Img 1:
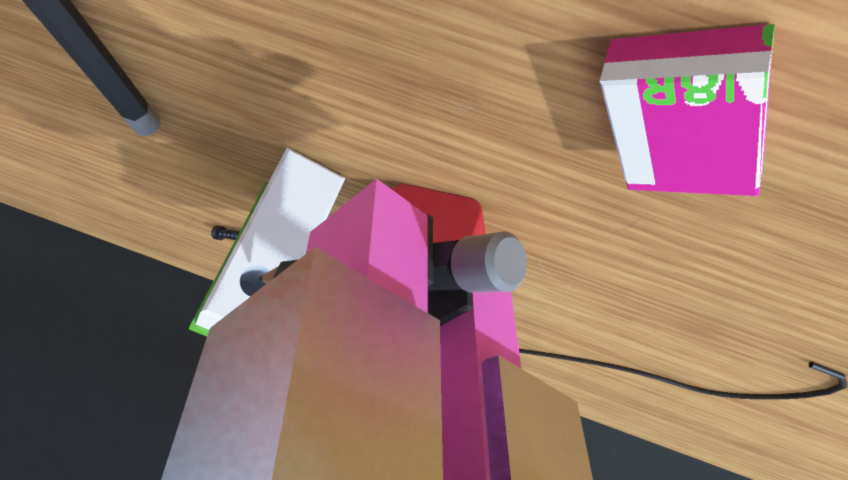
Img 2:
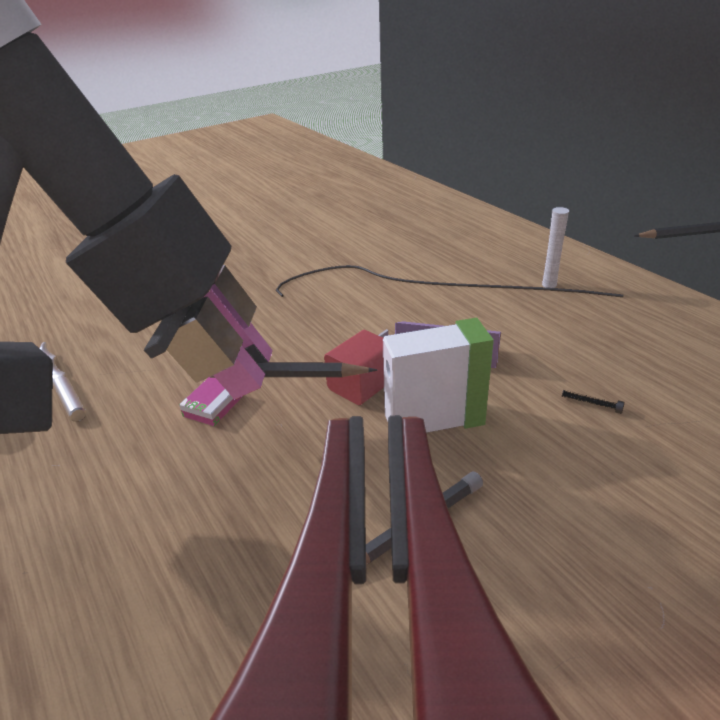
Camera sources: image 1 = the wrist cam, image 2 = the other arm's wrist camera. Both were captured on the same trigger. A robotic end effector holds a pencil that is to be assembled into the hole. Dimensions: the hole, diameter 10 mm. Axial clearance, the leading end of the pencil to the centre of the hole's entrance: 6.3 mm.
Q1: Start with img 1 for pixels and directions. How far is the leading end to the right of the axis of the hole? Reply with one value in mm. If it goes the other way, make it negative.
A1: 0.1
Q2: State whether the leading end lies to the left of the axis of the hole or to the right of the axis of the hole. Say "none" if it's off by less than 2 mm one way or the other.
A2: none
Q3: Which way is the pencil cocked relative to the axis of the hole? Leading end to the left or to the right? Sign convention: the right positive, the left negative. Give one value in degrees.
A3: -15.5
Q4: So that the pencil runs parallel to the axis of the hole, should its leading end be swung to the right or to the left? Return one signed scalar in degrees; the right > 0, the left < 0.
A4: 15.5
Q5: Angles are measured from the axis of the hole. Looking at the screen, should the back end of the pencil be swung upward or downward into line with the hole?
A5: upward
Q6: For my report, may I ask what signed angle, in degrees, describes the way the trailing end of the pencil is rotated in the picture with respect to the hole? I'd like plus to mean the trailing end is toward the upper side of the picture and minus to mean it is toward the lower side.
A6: -5.9°
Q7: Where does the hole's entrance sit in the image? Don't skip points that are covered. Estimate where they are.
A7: x=257, y=281
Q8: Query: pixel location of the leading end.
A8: x=260, y=278
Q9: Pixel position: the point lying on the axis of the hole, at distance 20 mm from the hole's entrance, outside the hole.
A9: x=266, y=270
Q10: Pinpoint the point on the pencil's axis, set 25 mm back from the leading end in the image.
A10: x=299, y=276
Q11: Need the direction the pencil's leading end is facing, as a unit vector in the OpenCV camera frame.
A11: [-0.63, 0.09, 0.77]
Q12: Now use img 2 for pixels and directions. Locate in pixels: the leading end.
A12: x=377, y=370
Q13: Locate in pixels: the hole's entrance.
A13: x=388, y=368
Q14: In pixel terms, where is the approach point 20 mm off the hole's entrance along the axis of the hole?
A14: x=353, y=374
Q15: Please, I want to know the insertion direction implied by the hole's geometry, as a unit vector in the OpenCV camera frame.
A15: [0.97, -0.17, 0.15]
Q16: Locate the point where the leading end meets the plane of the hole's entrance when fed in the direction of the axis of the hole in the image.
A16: x=388, y=368
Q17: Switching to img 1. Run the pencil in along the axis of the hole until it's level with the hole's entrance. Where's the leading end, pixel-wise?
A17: x=257, y=282
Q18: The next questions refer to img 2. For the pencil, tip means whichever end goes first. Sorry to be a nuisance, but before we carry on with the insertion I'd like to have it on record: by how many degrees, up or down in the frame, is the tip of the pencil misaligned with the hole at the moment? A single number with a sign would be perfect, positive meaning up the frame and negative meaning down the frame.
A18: -10.0°
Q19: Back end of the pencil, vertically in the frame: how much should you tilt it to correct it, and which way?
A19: 10.0°, down
